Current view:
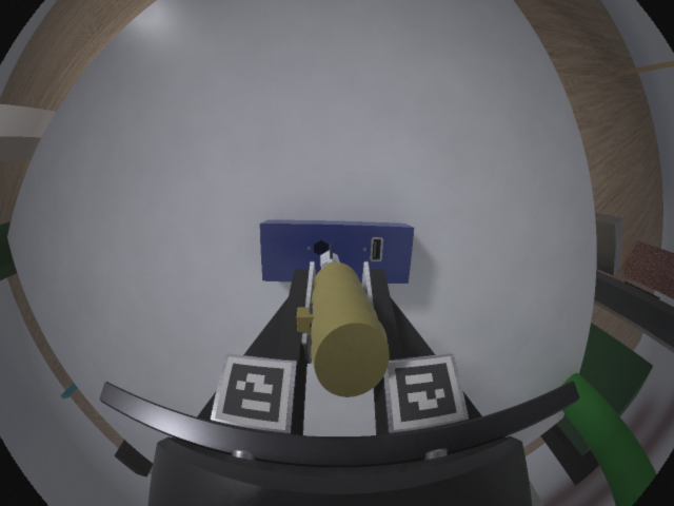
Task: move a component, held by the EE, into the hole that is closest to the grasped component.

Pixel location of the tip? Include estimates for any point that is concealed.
(328, 259)
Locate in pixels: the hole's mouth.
(321, 248)
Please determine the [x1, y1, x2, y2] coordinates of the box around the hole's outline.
[313, 240, 328, 256]
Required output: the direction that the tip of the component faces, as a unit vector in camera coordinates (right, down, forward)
[-0.11, -0.25, 0.96]
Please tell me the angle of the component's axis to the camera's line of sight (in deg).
16.7
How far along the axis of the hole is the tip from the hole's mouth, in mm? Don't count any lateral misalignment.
Unclear when looking along the axis: roughly 22 to 37 mm. A look from the side would help.
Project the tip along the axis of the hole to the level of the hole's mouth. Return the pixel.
(329, 245)
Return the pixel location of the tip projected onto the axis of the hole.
(319, 263)
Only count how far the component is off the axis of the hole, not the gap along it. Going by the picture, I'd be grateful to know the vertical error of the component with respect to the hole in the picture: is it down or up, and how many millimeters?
Up, 2 mm
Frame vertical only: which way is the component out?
Toward the top
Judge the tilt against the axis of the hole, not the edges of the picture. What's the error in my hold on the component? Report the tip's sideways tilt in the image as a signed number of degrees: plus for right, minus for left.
-3.5°
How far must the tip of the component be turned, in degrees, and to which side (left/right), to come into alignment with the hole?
3.5 degrees, right
